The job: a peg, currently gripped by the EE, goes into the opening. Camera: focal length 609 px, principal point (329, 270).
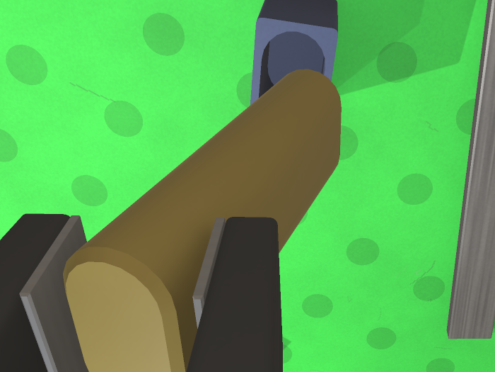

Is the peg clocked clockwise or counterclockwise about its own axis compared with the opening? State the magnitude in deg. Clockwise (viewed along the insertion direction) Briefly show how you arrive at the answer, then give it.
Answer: Across its leading end, its midline runs from (282, 122) to (336, 129)
Matched to the opening, that would run from (283, 118) to (336, 132)
So it's rolled about 7° counterclockwise
Answer: counterclockwise, 7°
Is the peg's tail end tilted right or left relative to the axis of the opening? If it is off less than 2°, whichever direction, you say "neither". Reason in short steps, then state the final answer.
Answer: Leading end at (309, 125)
50 mm back along its center line: (210, 239)
If it were straight, that would be at (298, 258)
The difference has a component of 90.8 px left
At about 6.66 px/mm, that's 90.8 / 6.66 = 13.6 mm
Its tail end leans asin(13.6 / 50) = 16° that way, so its leading end points right
Answer: left
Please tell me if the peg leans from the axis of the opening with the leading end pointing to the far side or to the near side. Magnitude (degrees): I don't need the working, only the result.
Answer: 0°
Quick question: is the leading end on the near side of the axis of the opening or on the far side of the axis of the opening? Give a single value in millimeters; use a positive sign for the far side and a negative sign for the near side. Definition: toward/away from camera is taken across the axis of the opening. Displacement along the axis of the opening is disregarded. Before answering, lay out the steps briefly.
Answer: Leading end at (309, 125), opening at (291, 84)
Gap along the axis ≈ 29.6 mm
Pushed straight in, it lands at (313, 79)
Its miss has a component of 8.2 px to the near side
Scale that way ≈ 3.84 px/mm
Offset = 8.2 / 3.84 = 2.1 mm
Answer: -2.1
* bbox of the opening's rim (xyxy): [258, 31, 324, 131]
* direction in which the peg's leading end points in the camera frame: [0.28, -0.53, 0.80]
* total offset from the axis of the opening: 5.9 mm
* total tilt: 16°
